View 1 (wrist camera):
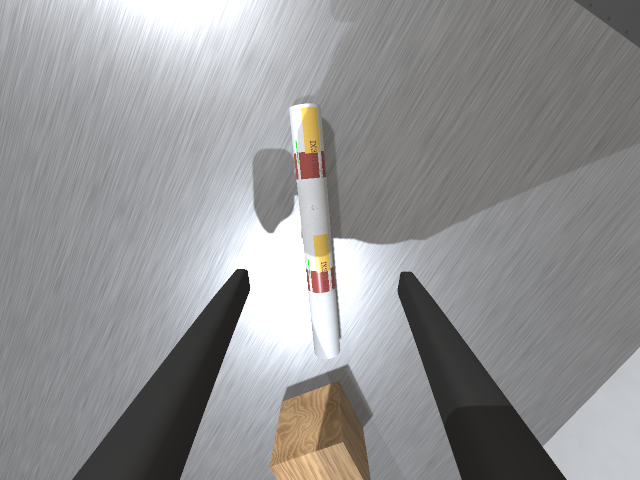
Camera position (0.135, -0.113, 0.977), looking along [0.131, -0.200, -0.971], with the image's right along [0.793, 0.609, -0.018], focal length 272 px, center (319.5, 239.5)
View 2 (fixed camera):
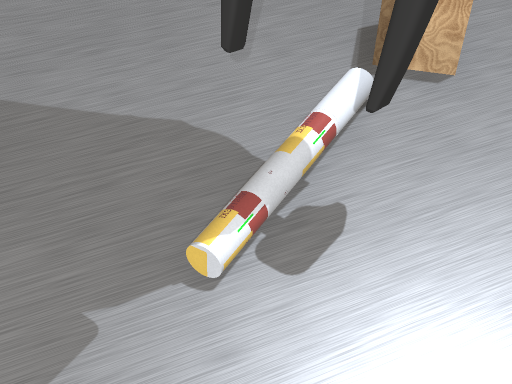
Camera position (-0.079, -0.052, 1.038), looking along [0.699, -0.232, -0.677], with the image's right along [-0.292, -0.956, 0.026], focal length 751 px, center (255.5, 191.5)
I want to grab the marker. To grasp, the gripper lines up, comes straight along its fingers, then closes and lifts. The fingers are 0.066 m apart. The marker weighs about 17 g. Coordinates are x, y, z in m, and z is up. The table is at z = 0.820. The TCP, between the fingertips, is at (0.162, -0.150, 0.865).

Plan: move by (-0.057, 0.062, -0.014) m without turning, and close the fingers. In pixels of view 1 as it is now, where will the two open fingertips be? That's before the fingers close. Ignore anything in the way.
(227, 79) and (385, 80)

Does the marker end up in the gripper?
No.

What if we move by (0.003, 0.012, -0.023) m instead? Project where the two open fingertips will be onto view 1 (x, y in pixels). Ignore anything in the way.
(277, 249) and (406, 250)

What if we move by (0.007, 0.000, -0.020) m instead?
(270, 272) and (398, 274)
